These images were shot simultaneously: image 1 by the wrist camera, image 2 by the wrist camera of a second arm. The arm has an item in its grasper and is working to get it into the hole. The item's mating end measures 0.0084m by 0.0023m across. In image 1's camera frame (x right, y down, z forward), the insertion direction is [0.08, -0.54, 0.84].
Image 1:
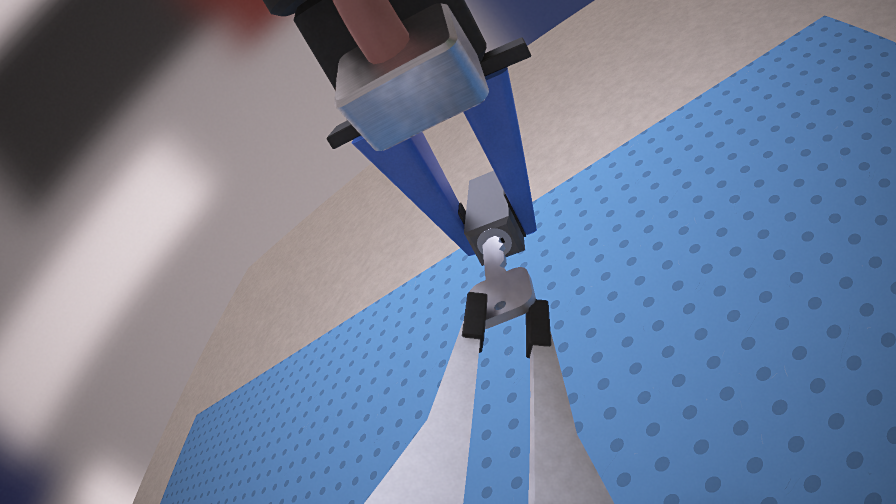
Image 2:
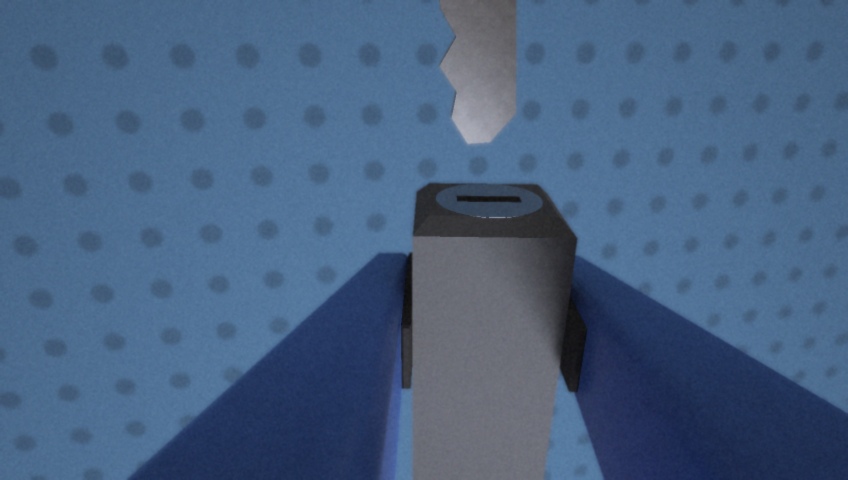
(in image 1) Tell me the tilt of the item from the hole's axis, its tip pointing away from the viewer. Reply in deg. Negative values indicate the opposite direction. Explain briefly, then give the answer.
If it were straight, the item would be seen about 31° from end-on
It's seen about 28° from end-on
Its tail end leans 31 - 28 = 3° toward the viewer, so its tip points away from the viewer
Answer: 3
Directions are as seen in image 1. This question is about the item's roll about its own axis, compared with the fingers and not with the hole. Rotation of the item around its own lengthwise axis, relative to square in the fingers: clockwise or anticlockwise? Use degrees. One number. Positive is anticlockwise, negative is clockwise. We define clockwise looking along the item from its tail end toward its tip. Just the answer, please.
31
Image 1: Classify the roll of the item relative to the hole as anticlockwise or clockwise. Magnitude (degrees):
1° anticlockwise
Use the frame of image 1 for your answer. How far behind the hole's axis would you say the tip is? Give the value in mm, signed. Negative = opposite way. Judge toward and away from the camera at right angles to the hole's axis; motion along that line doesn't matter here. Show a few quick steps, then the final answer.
Image 1: tip at [493, 239], hole at [494, 243]
Image 2: tip at [477, 140], hole at [488, 199]
Let g be the gap along the axis, d the offset away from image 1's camera, and s the offset to the right in image 1
s ≈ -0.5 mm
In image 1 it looks -1.5 mm out along the axis: 0.53 g + 0.85 d = -1.5
In image 2 it looks 6.7 mm out along the axis: 0.95 g + 0.3 d + 0.09 s = 6.7
Solving: g = 9.5 mm, d = -7.7 mm
Answer: -7.7
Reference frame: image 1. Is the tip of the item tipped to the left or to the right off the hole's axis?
left
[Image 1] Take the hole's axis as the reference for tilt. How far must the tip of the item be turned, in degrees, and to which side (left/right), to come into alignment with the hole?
4 degrees, right
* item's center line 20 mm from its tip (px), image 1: [496, 266]
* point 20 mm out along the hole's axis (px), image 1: [494, 271]
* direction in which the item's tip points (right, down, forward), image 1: [0.02, -0.49, 0.87]
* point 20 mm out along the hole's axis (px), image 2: [498, 41]
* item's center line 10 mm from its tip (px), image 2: [475, 48]
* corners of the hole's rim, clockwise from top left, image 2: [456, 195], [519, 196], [522, 202], [457, 201]
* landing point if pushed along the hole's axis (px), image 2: [473, 217]
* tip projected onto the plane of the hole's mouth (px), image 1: [493, 227]
